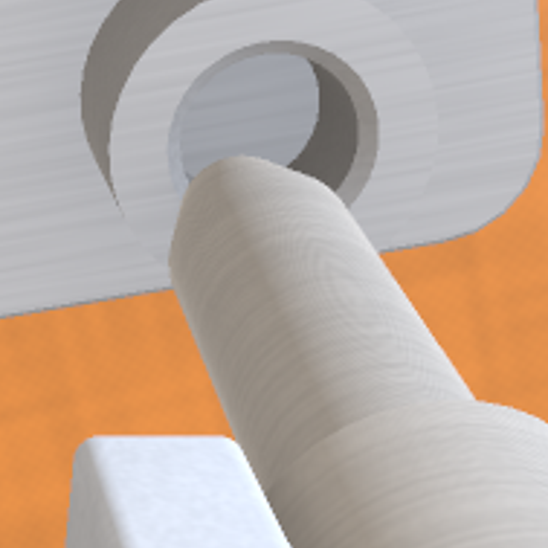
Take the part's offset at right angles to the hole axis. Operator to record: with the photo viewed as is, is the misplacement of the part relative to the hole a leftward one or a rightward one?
Leftward

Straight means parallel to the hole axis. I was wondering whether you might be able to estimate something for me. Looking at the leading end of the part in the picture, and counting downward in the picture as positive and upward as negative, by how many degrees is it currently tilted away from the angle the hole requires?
-9°

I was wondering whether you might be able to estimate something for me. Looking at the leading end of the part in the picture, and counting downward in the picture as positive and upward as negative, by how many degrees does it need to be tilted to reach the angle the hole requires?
+9°

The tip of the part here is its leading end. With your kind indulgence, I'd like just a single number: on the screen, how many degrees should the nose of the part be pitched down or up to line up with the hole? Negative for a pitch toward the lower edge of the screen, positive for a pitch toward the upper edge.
-9°

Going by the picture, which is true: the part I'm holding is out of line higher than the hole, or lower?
lower

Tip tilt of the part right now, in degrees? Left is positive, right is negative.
+2°
